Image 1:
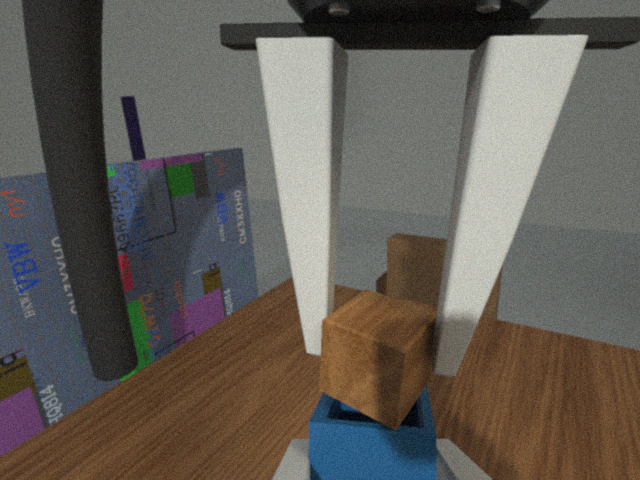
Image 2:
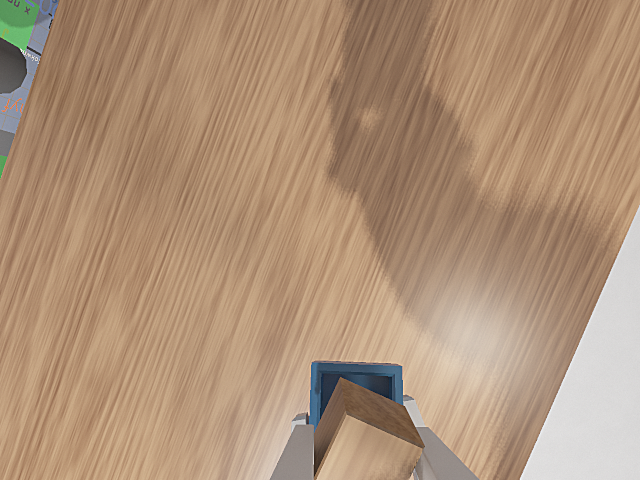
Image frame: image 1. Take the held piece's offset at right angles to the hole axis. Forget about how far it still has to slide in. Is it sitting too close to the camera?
Yes
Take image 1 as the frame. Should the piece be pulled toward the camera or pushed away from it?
pushed
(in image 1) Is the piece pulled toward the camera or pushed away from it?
pulled
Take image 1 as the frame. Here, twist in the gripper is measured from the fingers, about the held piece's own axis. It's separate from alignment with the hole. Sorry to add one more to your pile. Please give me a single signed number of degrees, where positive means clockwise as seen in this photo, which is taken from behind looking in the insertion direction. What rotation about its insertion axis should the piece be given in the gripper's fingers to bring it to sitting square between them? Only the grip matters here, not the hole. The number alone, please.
-23
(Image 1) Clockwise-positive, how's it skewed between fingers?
+23°
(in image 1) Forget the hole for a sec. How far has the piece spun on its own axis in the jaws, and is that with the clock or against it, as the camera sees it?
23 degrees with the clock
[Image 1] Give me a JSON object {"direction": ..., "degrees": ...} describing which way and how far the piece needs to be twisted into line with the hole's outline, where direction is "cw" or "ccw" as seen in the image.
{"direction": "ccw", "degrees": 23}
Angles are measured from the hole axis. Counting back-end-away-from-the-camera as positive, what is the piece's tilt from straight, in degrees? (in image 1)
-18 degrees
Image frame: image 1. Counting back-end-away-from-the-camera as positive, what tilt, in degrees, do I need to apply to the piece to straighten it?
18 degrees
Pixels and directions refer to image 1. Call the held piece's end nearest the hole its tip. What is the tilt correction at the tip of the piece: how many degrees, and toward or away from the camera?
18° toward the camera
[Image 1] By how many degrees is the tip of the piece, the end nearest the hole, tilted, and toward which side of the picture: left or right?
4° to the left
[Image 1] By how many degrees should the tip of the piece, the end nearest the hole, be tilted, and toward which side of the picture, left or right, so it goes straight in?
4° to the right
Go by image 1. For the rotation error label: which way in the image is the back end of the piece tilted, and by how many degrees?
Right, 4°
